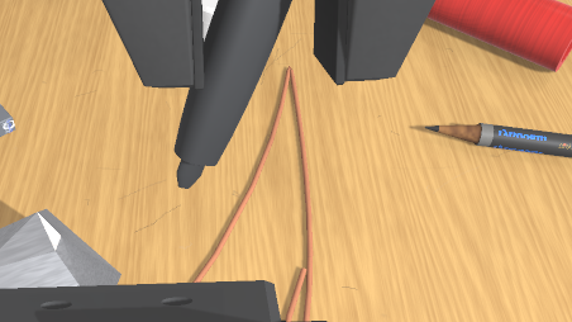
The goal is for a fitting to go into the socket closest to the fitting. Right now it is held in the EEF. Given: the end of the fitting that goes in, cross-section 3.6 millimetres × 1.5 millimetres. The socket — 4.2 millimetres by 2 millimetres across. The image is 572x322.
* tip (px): (183, 187)
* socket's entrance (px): (177, 301)
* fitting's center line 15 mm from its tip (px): (224, 81)
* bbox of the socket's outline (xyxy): [161, 297, 192, 305]
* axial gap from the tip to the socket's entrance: 14 mm
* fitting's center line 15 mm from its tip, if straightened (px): (177, 72)
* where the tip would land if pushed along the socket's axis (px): (188, 283)

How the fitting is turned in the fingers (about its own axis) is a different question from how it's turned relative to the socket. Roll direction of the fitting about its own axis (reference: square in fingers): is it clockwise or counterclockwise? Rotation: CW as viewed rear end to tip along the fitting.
counterclockwise

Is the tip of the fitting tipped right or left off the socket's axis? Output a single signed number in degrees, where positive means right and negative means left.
-22

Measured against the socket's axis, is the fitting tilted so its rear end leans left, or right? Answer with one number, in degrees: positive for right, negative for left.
22

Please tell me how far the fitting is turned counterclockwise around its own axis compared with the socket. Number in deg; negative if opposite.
26

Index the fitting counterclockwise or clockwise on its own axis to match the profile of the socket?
clockwise

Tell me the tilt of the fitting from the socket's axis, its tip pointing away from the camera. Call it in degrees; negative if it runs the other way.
4

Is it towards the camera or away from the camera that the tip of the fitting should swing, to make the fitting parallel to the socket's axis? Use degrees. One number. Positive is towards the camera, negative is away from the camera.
4

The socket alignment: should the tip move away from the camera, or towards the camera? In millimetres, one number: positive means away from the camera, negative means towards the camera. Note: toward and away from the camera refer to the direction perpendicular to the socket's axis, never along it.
-4
